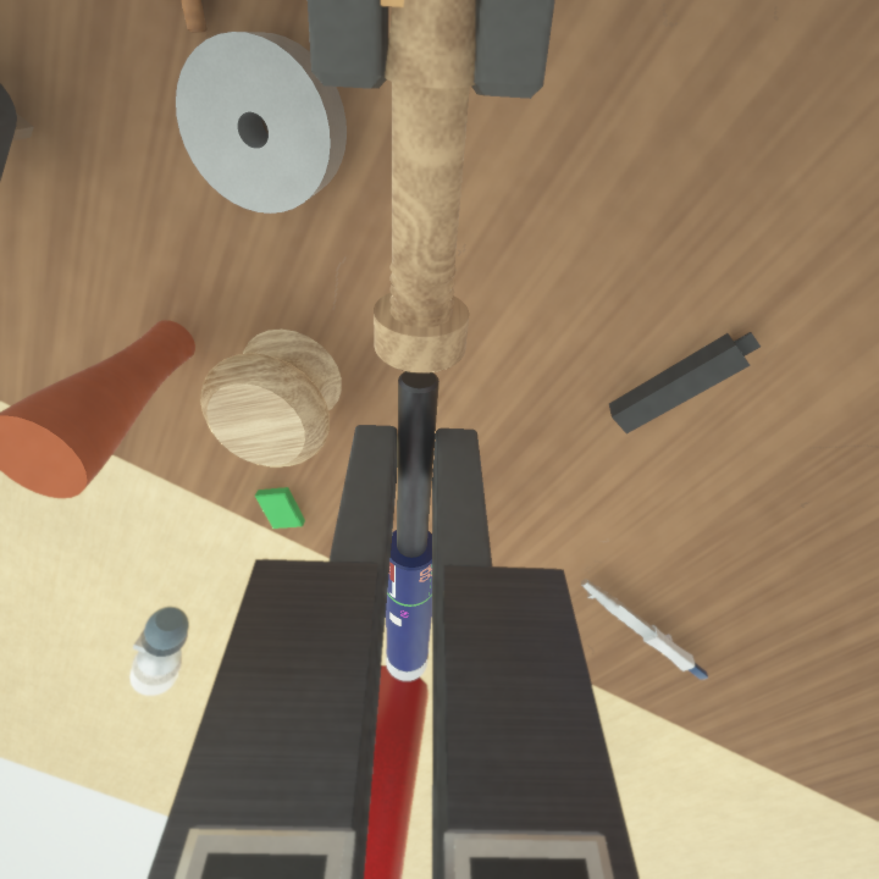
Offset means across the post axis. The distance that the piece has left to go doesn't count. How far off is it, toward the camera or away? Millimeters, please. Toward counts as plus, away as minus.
-1.3 mm
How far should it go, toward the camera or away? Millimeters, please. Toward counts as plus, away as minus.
+1.3 mm
